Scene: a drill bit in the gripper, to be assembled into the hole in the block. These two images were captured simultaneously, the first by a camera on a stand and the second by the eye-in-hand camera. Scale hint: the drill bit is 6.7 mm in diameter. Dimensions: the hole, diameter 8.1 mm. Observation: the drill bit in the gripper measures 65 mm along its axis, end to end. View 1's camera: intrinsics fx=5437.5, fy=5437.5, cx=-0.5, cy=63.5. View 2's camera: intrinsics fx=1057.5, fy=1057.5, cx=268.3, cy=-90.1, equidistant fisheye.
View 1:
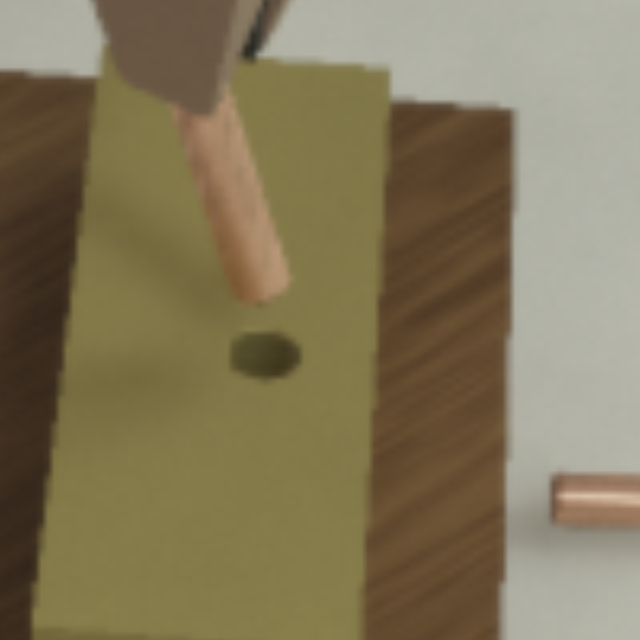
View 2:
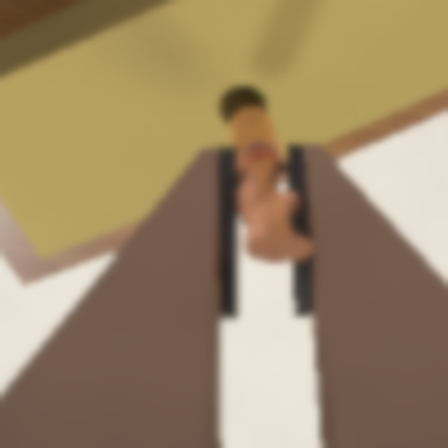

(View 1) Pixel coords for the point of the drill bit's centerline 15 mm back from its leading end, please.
(226, 179)
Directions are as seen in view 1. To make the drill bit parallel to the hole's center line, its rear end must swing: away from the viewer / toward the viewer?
Toward
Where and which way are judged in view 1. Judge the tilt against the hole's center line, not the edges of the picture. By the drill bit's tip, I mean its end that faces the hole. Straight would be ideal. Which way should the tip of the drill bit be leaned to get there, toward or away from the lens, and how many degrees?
Away from the lens, 7.8°
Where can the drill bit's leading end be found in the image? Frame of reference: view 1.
(262, 290)
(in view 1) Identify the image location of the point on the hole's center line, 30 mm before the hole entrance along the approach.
(277, 148)
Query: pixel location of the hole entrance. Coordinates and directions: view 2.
(242, 107)
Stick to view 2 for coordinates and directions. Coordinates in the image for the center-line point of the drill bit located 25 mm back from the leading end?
(259, 161)
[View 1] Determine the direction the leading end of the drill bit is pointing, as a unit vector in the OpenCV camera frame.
[0.29, 0.83, 0.47]
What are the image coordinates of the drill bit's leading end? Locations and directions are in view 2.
(251, 127)
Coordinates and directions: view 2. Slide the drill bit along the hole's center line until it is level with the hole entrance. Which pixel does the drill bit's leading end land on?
(248, 101)
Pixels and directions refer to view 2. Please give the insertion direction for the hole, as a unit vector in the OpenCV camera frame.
[-0.08, -0.33, 0.94]
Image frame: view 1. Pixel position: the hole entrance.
(262, 353)
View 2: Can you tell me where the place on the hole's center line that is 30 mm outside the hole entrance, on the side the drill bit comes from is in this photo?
(255, 212)
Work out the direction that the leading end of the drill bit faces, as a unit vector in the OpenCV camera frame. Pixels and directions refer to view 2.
[-0.06, 0.02, 1.00]
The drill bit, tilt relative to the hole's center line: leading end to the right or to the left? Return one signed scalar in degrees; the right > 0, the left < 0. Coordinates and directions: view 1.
18.7
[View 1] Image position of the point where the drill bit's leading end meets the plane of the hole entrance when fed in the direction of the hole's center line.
(258, 345)
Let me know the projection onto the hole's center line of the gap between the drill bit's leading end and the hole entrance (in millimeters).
8 mm
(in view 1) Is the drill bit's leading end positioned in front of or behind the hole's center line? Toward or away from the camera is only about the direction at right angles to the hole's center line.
Behind
